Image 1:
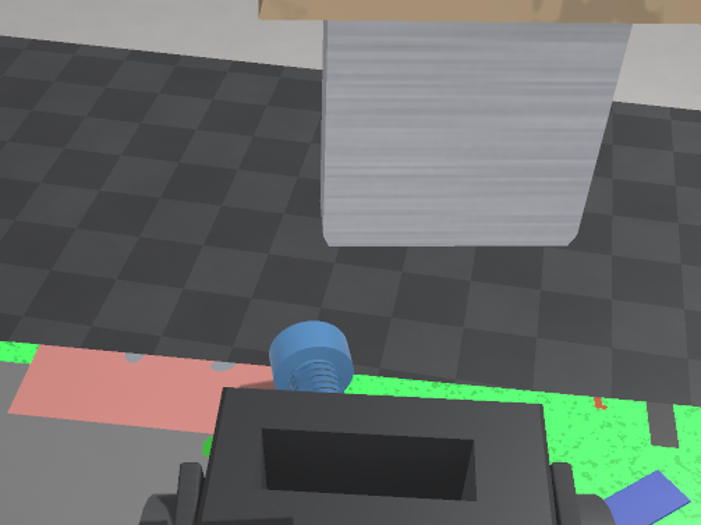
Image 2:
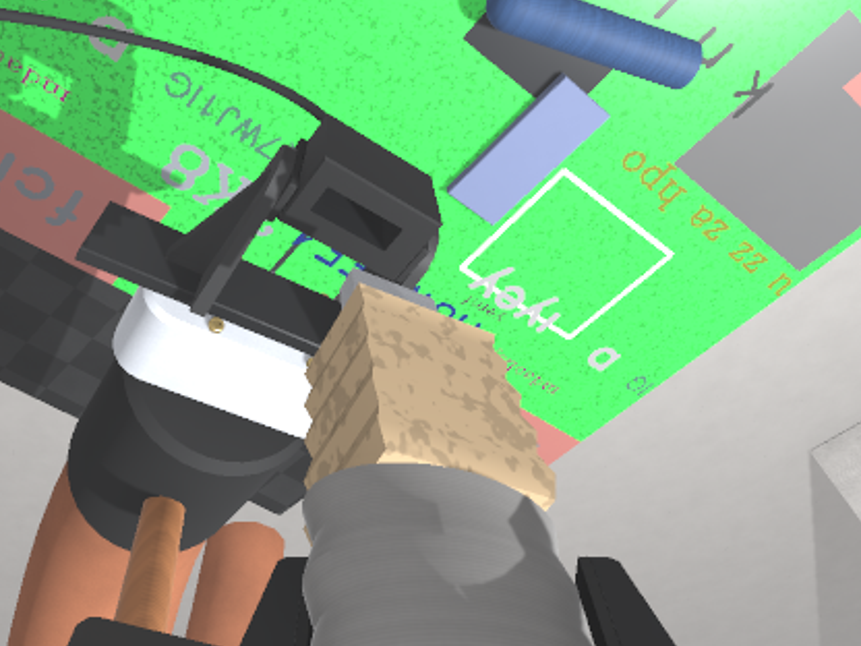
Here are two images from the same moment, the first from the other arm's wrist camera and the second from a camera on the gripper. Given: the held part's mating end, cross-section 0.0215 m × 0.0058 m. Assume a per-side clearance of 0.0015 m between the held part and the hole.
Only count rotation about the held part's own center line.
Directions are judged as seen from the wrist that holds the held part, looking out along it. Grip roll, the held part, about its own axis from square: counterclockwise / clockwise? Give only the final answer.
clockwise

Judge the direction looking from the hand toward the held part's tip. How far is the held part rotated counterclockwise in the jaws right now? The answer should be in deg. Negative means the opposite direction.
-28.5

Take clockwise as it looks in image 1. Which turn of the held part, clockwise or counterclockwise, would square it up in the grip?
counterclockwise

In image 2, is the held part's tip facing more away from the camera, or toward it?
away

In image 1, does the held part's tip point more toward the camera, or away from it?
away
